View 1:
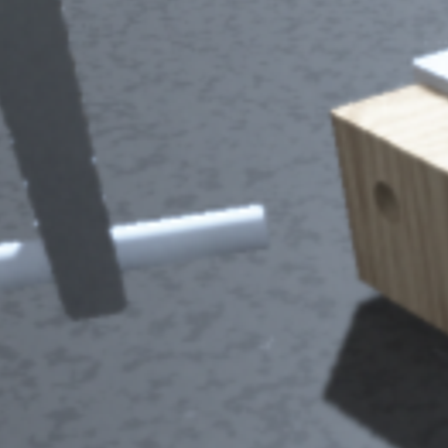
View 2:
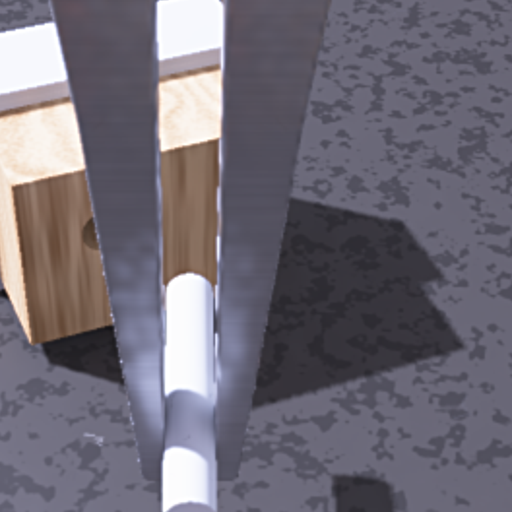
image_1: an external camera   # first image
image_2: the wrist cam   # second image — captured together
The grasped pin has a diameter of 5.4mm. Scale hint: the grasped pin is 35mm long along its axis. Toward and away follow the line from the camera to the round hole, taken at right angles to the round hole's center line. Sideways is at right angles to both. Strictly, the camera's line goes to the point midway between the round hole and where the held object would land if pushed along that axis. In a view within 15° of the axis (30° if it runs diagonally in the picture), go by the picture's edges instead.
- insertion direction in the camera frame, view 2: [-0.37, -0.73, 0.58]
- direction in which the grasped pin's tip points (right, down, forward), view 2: [0.00, -0.77, 0.63]
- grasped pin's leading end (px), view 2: (190, 292)
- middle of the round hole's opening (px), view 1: (387, 203)
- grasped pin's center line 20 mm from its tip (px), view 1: (97, 253)
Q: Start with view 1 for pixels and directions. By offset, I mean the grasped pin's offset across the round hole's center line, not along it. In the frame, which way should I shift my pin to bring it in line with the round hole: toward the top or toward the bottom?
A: bottom
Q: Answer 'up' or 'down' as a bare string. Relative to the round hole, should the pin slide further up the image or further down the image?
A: down
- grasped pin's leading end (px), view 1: (265, 227)
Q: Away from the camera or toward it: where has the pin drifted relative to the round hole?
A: Toward it
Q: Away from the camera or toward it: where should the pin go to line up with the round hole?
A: Away from it
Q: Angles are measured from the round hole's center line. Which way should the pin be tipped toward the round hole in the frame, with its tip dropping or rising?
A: rising
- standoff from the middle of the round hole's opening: 20.3 mm
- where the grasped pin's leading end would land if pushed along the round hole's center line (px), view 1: (399, 181)
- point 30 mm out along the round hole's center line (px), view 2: (189, 383)
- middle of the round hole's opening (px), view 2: (105, 230)
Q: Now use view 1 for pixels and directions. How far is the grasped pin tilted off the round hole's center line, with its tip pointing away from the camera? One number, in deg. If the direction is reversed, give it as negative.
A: -18.9
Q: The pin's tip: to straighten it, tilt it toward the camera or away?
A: Away, by 18.9°.
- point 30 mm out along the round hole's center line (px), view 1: (186, 274)
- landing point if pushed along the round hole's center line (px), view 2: (132, 194)
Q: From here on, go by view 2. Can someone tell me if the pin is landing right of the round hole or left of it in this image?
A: It's landing right of it.
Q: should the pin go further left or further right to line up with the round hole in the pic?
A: further left
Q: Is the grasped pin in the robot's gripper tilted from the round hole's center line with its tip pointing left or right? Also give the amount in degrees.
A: 19.6 degrees right
